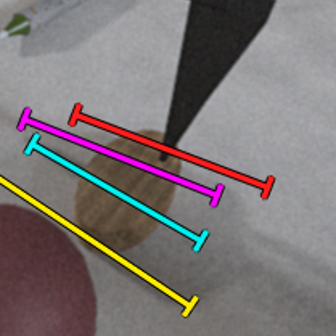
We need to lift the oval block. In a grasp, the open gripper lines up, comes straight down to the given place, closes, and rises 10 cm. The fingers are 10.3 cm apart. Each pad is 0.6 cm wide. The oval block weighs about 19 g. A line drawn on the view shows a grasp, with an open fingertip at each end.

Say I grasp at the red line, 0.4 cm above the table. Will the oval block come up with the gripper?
No.
